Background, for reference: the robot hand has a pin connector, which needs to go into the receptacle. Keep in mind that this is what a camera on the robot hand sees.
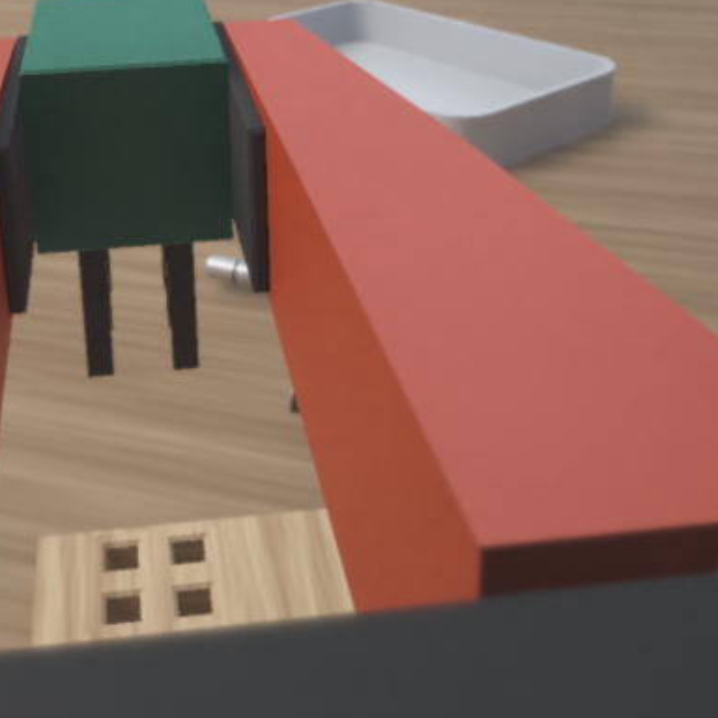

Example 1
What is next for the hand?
It's lined up and straight, so slide it straight in.
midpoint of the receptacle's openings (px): (159, 602)
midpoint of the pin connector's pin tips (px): (140, 322)
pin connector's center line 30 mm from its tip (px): (121, 38)
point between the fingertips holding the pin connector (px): (125, 93)
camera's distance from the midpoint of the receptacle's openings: 13.6 cm
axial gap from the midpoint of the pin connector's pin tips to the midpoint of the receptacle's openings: 36.0 mm
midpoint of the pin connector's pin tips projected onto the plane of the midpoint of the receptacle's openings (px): (160, 602)
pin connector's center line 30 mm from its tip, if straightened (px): (120, 38)
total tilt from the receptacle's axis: 0°
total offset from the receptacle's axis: 0.1 mm
